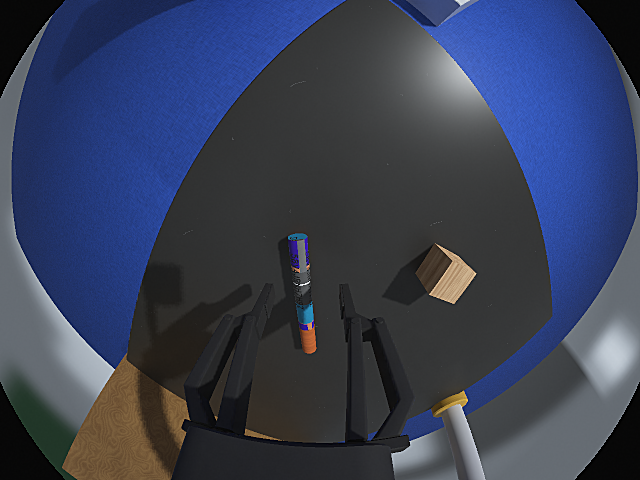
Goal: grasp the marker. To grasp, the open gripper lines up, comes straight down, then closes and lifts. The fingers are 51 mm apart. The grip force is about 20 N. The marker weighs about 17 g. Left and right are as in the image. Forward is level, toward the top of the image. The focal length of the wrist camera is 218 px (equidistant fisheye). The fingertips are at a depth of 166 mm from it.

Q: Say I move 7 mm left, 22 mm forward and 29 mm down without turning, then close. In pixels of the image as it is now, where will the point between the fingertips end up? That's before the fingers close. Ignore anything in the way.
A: [300, 249]

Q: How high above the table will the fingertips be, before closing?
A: 5 mm

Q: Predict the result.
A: It's held firmly, and lifts cleanly.

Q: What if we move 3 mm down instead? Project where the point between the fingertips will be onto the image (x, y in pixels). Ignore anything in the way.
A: [306, 288]

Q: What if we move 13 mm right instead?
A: [323, 291]

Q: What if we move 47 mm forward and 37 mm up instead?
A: [299, 260]

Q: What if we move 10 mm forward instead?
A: [306, 279]

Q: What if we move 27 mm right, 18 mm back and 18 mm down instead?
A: [339, 295]
